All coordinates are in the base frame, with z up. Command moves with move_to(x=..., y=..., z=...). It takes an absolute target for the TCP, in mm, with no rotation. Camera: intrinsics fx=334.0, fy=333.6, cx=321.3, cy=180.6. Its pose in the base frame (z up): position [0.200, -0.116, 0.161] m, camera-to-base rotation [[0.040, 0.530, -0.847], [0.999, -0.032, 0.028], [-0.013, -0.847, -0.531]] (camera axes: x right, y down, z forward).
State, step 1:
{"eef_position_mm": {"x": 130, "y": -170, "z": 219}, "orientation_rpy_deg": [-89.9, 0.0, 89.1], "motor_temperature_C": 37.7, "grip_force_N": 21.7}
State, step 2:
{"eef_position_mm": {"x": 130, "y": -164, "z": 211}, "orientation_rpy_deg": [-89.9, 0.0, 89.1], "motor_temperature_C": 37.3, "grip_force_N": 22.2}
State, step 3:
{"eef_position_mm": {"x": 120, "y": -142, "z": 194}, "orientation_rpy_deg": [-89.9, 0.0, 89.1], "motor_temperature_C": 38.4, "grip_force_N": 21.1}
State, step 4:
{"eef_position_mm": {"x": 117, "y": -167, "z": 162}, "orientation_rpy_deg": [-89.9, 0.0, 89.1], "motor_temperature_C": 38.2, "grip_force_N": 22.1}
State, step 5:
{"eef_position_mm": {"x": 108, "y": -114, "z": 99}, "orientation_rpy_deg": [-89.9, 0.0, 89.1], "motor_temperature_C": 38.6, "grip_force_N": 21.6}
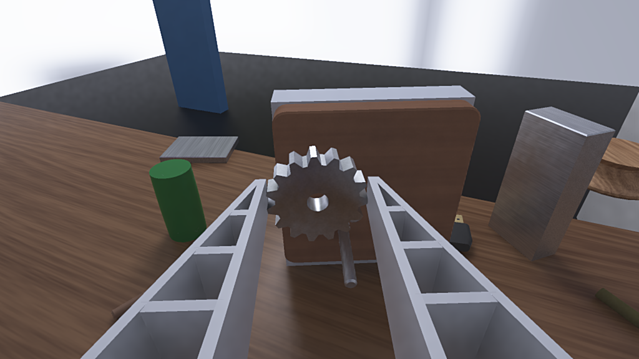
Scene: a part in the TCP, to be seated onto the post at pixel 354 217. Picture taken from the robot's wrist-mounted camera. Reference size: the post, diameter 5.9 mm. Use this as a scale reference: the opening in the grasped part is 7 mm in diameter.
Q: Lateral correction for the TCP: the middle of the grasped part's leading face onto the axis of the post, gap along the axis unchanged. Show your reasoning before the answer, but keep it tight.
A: Now at {"x": 108, "y": -114, "z": 99}
Move by {"x": 0, "y": 15, "z": -20}
x: 108 + 0 = 108
y: -114 + 15 = -99
z: 99 - 20 = 79
Answer: move_to(x=108, y=-99, z=79)

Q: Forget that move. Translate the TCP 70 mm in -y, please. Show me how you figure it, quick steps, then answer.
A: Now at {"x": 108, "y": -114, "z": 99}
Move by {"x": 0, "y": -70, "z": 0}
x: 108 + 0 = 108
y: -114 - 70 = -184
z: 99 + 0 = 99
Answer: move_to(x=108, y=-184, z=99)

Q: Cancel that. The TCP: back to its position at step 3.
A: move_to(x=120, y=-142, z=194)
